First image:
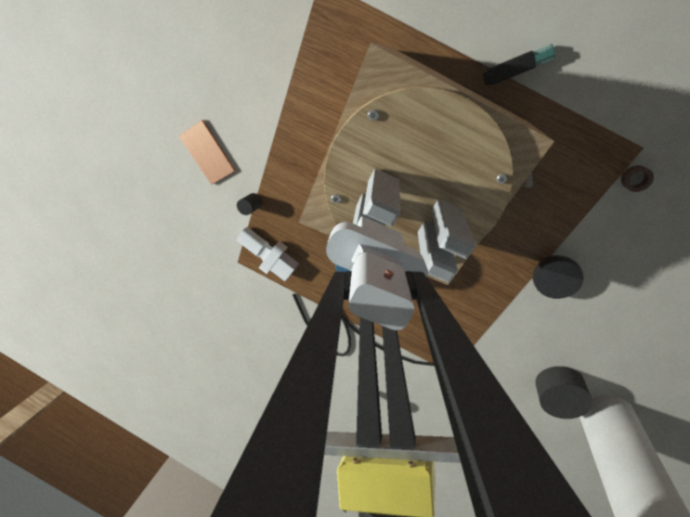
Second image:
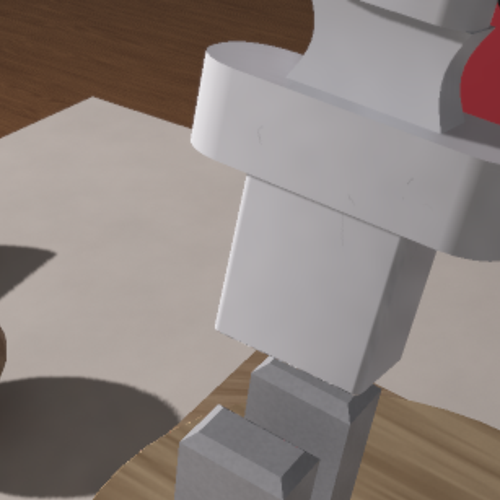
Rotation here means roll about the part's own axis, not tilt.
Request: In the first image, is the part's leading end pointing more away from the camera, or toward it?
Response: away
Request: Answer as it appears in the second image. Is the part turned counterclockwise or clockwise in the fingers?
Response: clockwise
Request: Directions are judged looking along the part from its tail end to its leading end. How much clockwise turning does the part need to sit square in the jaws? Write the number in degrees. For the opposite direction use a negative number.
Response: -23.7
